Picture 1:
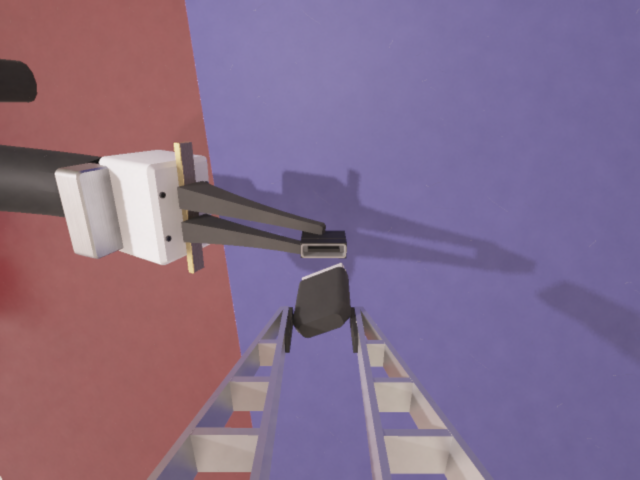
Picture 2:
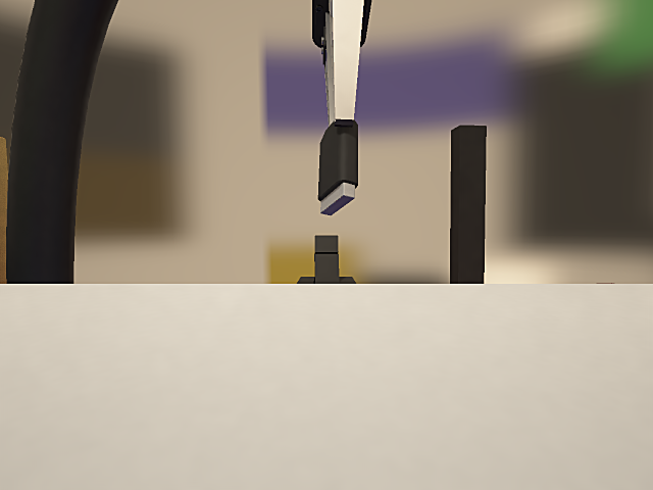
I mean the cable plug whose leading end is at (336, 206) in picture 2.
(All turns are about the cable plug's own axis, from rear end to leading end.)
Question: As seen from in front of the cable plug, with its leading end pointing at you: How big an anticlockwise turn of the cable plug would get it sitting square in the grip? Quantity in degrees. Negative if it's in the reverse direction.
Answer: 24
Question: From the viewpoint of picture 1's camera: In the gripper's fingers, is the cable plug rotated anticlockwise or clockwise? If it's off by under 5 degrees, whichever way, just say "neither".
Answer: Anticlockwise
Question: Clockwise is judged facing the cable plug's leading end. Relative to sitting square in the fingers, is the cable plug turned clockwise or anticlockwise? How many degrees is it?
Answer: Clockwise, 24 degrees
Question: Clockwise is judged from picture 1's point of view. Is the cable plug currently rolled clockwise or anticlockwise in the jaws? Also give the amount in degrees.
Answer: Anticlockwise, 24 degrees
